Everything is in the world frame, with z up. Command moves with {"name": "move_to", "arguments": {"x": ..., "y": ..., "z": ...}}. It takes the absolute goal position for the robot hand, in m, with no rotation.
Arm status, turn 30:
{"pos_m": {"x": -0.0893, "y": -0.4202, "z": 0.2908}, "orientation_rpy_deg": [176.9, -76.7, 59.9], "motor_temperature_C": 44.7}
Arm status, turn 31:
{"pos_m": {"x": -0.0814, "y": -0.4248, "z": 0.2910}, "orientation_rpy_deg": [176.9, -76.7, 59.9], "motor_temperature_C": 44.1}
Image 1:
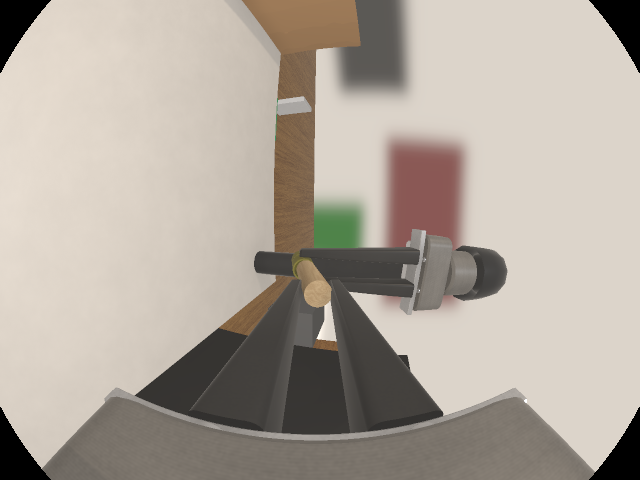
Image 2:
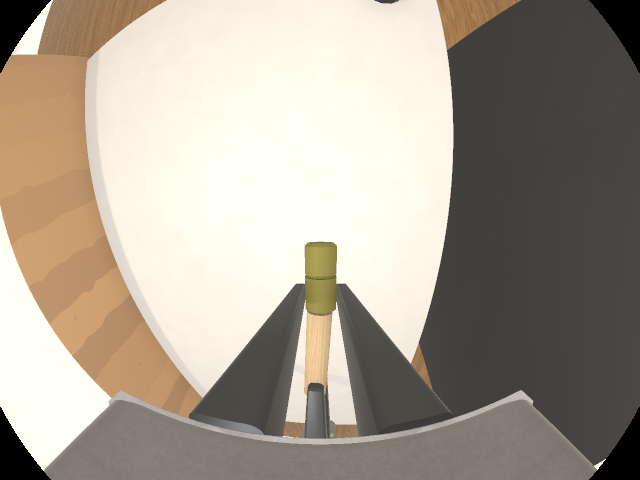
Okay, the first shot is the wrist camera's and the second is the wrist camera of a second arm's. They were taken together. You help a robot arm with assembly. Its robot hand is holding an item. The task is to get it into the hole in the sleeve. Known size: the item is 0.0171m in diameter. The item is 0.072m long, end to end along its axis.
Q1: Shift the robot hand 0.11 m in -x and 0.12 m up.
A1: {"name": "move_to", "arguments": {"x": -0.1914, "y": -0.4248, "z": 0.4110}}
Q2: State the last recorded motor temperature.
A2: 44.1 C
